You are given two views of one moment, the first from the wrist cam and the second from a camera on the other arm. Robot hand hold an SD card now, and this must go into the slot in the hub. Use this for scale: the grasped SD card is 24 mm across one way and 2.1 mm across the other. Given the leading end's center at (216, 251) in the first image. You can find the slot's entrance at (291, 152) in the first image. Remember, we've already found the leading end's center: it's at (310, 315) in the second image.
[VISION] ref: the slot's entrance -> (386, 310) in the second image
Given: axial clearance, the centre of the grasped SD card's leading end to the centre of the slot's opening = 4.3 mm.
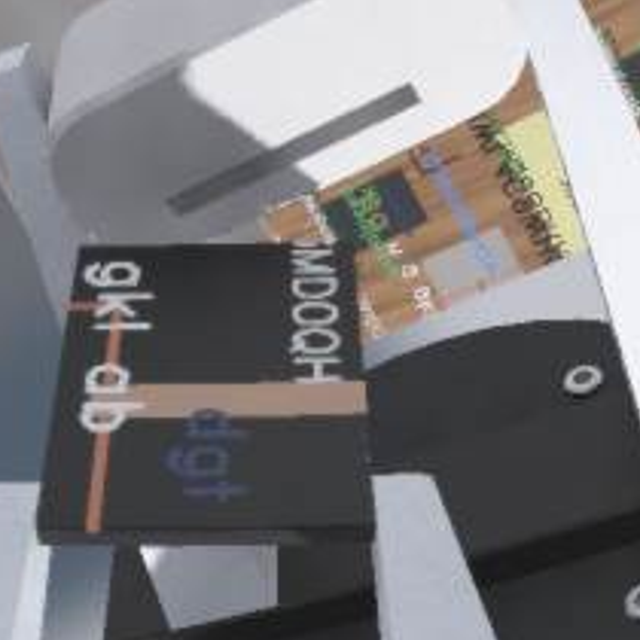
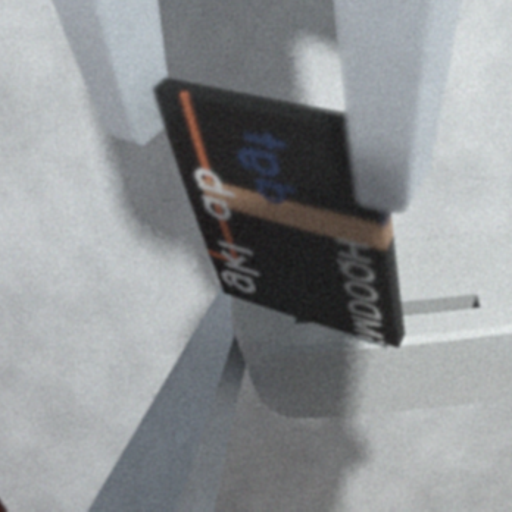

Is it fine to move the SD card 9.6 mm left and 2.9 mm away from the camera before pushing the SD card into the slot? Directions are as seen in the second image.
No. That move goes the wrong way. Tilt the SD card's tail end 3° right, pivoting on its leading end. Turn it 27° counterclockwise, as seen from its tail end. Shift the SD card 9.6 mm right and 2.9 mm away from the camera. Then slide it straight in.
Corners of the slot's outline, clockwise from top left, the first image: (164, 199), (410, 81), (422, 102), (178, 218)
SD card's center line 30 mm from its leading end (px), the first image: (205, 517)
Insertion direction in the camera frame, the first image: [-0.07, -0.49, 0.87]
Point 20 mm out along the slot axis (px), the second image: (380, 199)
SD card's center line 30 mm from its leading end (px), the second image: (260, 118)
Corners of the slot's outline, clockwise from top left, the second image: (293, 309), (477, 293), (480, 307), (293, 324)
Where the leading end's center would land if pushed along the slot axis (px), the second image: (314, 335)
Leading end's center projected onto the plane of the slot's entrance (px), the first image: (215, 222)
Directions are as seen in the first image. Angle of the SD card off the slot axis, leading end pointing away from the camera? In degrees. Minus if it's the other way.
-1
